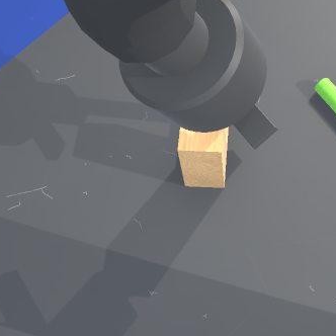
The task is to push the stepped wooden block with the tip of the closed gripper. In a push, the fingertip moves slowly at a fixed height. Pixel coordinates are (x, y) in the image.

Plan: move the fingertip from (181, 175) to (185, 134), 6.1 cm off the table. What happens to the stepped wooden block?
It slides, and turns clockwise by about 30° (seen from above).
